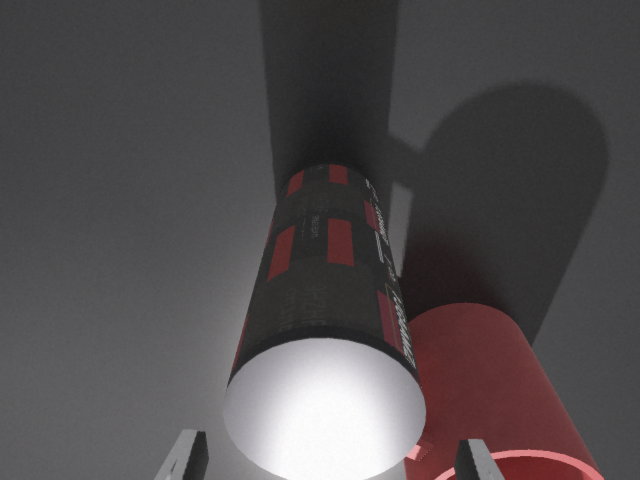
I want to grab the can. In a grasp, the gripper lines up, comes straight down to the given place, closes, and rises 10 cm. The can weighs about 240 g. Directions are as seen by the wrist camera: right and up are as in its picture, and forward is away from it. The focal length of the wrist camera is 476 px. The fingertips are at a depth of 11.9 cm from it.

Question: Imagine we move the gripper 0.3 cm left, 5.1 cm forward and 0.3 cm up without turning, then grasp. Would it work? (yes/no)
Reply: no

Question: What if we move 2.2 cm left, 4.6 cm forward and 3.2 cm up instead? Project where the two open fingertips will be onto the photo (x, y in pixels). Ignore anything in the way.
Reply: (175, 295) and (353, 300)

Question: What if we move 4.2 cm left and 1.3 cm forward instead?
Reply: (66, 424) and (289, 432)

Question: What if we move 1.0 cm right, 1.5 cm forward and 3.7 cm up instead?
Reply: (257, 292) and (478, 298)

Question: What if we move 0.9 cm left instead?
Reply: (170, 444) and (418, 452)

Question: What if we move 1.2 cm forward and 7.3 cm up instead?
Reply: (218, 163) and (443, 168)
